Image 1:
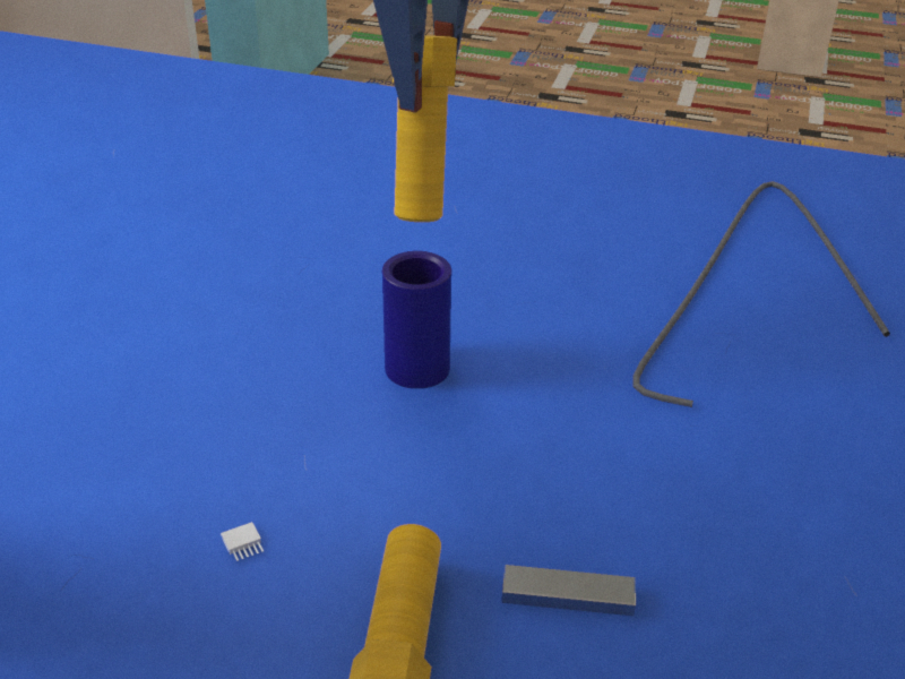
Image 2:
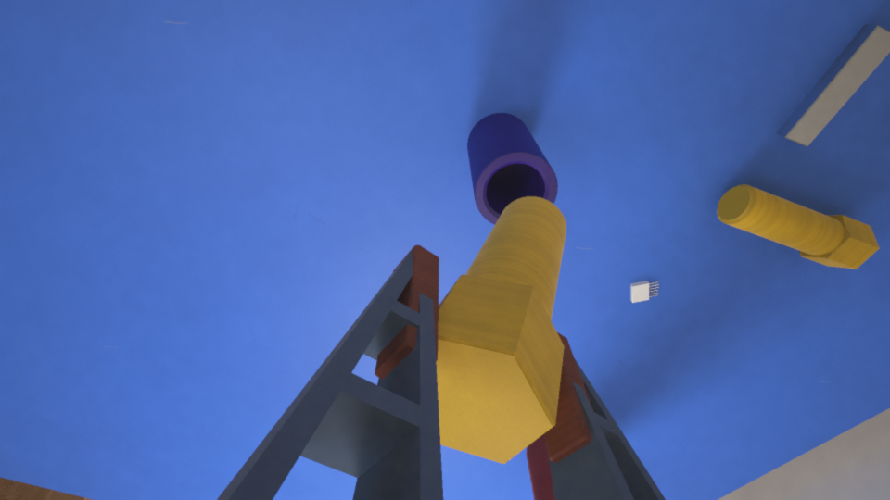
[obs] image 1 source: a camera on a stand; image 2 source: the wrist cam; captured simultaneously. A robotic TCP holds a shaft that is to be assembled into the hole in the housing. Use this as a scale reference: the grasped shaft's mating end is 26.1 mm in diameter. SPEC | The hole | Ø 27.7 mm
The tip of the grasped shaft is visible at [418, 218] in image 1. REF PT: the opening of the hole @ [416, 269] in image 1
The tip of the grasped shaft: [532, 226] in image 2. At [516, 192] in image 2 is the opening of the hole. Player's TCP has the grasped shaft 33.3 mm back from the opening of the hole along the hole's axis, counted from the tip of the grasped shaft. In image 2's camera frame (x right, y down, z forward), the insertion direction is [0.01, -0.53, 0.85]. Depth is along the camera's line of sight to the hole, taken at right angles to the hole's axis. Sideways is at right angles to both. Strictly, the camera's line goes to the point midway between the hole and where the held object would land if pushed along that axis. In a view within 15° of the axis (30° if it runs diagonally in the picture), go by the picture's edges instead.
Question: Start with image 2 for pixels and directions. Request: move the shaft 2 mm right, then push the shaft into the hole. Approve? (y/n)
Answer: No. That move goes the wrong way. Swing the shaft's rear end 15° right and 14° away from the camera, pivoting on its tip. Move the shaft 2 mm left. Then push it straight in.
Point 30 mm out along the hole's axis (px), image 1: [416, 222]
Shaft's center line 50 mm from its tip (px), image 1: [421, 124]
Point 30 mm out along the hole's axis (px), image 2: [527, 224]
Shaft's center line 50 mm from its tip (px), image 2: [508, 289]
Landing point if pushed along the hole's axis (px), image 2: [519, 191]
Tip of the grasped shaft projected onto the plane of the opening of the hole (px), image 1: [418, 270]
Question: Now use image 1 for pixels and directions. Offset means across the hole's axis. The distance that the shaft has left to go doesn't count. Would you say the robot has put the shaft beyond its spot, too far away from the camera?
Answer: No
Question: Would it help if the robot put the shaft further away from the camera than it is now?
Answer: Yes
